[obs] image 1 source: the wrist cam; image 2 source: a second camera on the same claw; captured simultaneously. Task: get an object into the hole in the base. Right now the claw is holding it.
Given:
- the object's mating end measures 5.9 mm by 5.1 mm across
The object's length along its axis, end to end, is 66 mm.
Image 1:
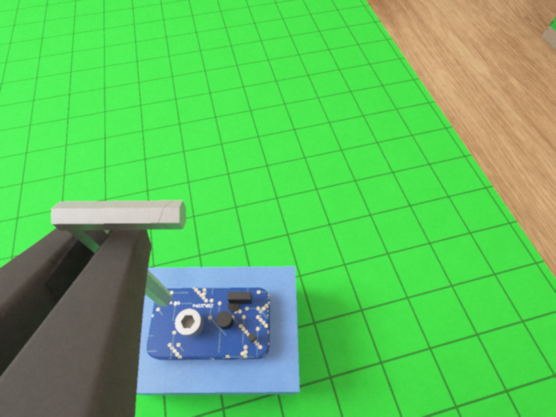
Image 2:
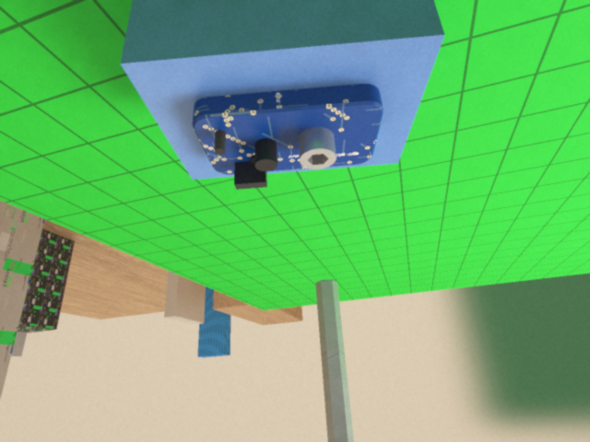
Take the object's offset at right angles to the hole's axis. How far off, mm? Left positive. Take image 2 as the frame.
0.9 mm

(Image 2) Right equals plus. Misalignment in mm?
-0.9 mm
